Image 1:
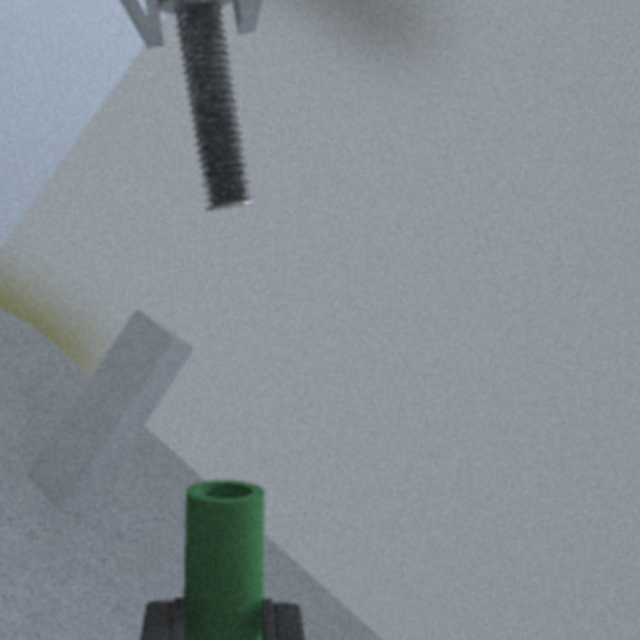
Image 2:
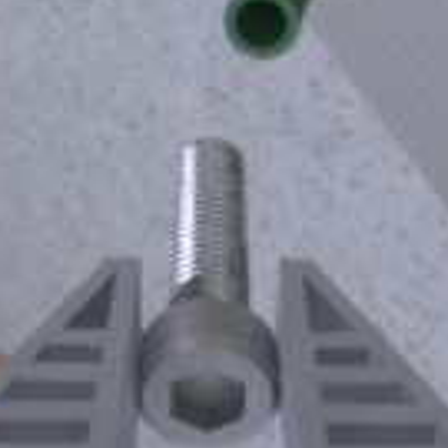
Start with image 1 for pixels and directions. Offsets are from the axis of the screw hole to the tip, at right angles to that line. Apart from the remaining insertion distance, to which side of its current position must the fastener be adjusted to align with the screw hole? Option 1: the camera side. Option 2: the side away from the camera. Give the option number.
1

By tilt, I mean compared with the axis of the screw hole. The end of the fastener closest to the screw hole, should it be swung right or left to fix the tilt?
It should be swung left.
